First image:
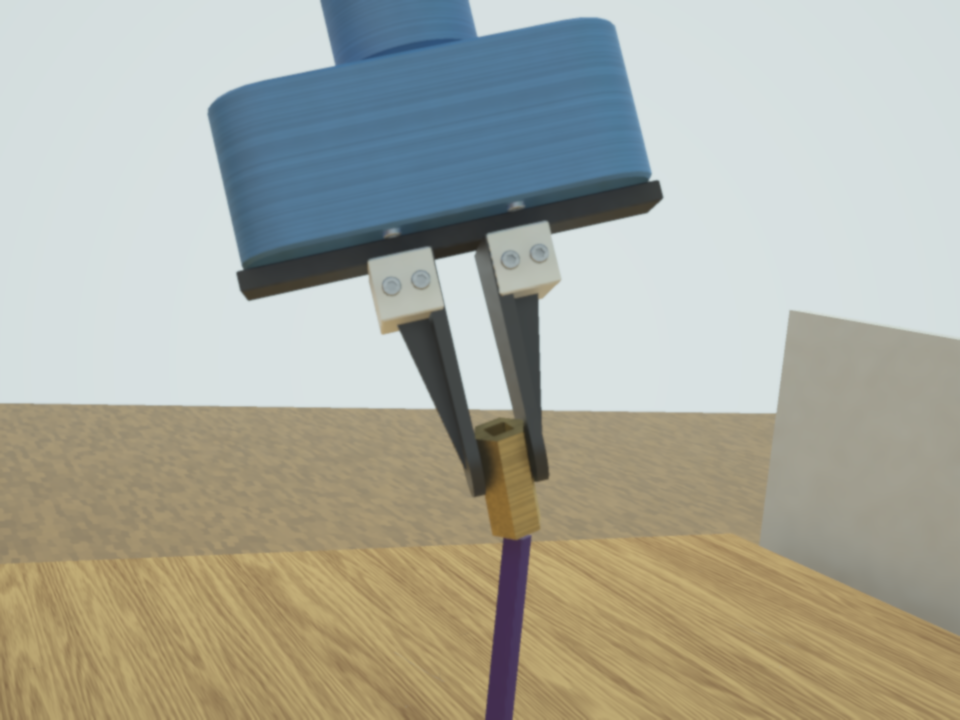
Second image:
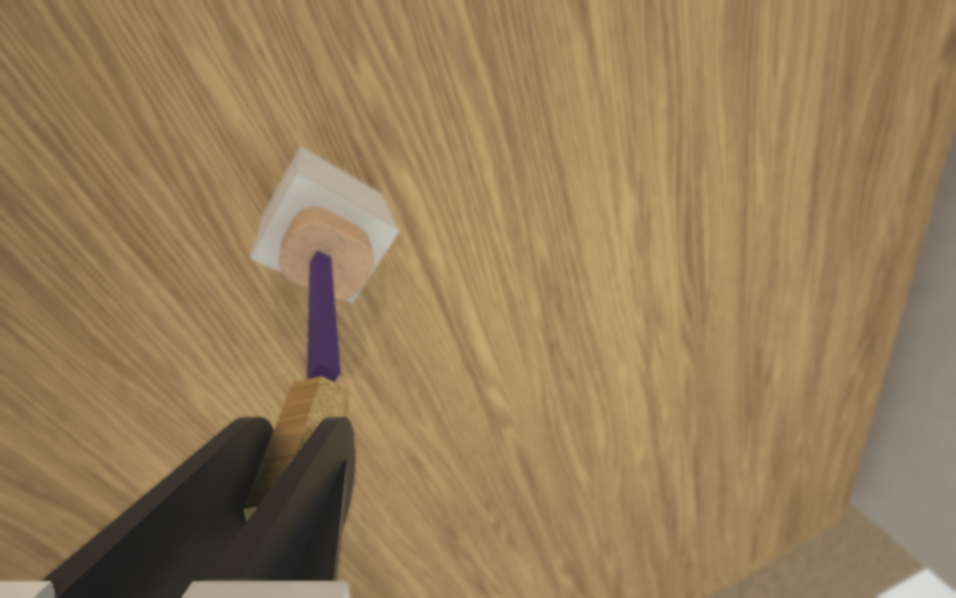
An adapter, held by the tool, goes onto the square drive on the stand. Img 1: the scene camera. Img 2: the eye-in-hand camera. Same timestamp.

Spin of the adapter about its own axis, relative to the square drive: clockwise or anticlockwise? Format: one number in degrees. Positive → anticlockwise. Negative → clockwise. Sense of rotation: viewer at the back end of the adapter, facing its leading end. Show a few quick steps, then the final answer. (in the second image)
Across its leading end, its midline runs from (295, 400) to (348, 389)
Matched to the square drive, that would run from (308, 408) to (335, 380)
So it's rolled about 35° clockwise
So: -35
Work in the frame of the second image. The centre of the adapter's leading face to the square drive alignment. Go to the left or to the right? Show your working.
Leading end at (321, 395), square drive at (323, 377)
Gap along the axis ≈ 3.3 mm
Pushed straight on, it lands at (321, 386)
Its miss has a component of 2.7 px to the left
Scale that way ≈ 4.17 px/mm
Offset = 2.7 / 4.17 = 0.6 mm
So: Right
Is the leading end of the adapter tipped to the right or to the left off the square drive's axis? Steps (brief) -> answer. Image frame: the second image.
Leading end at (321, 395)
10 mm back along its center line: (310, 430)
If it were straight, that would be at (322, 422)
The difference has a component of 12.1 px to the left
At about 4.6 px/mm, that's 12.1 / 4.6 = 2.6 mm
Its back end leans asin(2.6 / 10) = 15° that way, so its leading end points to the right
So: Right
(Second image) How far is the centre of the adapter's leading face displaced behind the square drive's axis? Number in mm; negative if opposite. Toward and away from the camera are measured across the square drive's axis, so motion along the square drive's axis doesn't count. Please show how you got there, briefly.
The second image: leading end at (321, 395), square drive at (323, 377)
The first image: leading end at (516, 526), square drive at (517, 535)
Let g be the gap along the axis, d the offset away from the second image's camera, and s the offset to the right in the second image
s ≈ -0.7 mm
In the second image it looks 4.4 mm out along the axis: 0.6 g + 0.8 d = 4.4
In the first image it looks 2.4 mm out along the axis: 0.97 g - 0.26 d + 0.01 s = 2.4
Solving: g = 3.3 mm, d = 3.0 mm
So: 3.0
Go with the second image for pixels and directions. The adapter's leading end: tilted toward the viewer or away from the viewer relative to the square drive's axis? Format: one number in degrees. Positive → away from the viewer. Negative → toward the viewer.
-14
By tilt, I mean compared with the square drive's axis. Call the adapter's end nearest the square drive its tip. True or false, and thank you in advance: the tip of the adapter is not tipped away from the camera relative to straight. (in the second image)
True
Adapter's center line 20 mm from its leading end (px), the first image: (505, 463)
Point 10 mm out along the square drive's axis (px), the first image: (521, 501)
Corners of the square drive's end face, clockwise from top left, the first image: (502, 535), (512, 530), (532, 535), (522, 539)
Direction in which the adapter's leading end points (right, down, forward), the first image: [0.17, 0.92, 0.36]
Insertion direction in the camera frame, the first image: [-0.10, 0.99, 0.12]
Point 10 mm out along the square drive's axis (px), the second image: (324, 403)
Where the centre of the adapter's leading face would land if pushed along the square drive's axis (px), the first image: (515, 537)
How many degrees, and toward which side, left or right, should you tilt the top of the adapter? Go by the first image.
14 degrees, right
